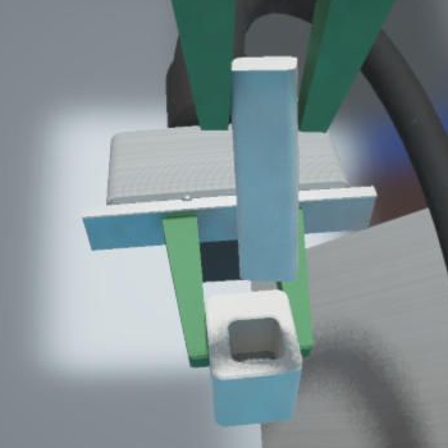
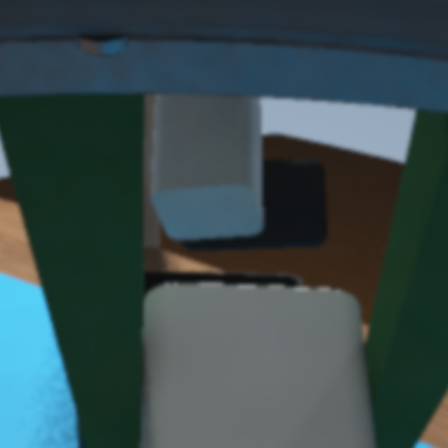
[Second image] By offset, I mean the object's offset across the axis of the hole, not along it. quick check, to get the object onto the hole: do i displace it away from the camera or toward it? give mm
away from the camera, 3.4 mm

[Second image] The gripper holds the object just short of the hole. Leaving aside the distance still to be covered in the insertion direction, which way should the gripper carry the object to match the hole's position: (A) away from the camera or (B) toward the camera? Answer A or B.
A

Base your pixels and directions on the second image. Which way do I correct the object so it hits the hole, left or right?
right

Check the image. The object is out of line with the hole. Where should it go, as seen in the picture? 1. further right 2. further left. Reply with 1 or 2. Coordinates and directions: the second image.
1

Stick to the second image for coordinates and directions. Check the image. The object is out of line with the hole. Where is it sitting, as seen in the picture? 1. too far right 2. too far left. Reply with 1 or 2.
2

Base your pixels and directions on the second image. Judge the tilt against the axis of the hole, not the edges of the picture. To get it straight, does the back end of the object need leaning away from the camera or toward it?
Away from the camera

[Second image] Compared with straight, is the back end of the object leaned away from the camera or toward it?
Toward the camera

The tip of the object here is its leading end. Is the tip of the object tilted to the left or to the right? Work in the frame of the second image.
The tip is tilted to the left.

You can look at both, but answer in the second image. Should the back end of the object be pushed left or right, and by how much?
Left, 2°

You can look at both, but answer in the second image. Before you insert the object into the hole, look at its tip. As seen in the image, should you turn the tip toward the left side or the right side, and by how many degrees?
The right side, 2 degrees
